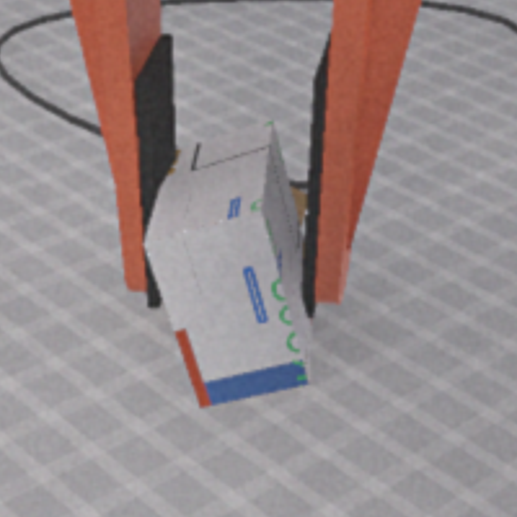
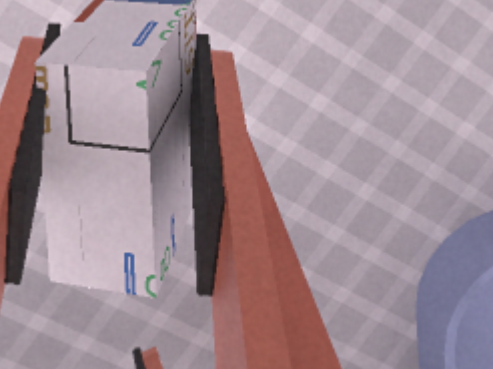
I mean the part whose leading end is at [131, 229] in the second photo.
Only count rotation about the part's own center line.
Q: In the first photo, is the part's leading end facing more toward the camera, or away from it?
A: toward

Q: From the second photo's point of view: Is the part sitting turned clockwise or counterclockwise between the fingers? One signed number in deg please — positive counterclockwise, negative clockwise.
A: -17
